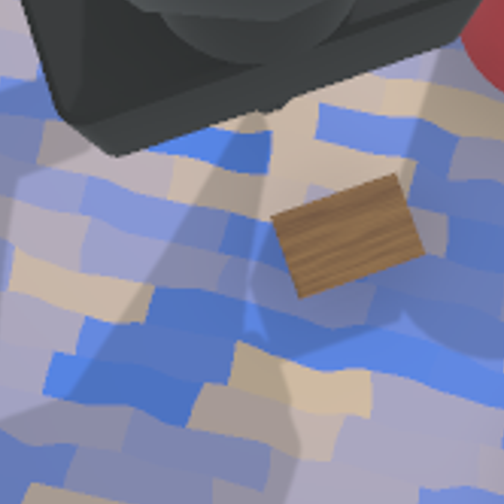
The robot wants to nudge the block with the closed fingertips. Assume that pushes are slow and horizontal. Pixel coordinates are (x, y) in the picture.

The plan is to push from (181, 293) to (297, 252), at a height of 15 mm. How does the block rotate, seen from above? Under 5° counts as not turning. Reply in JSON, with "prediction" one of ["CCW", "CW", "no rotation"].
{"prediction": "no rotation"}
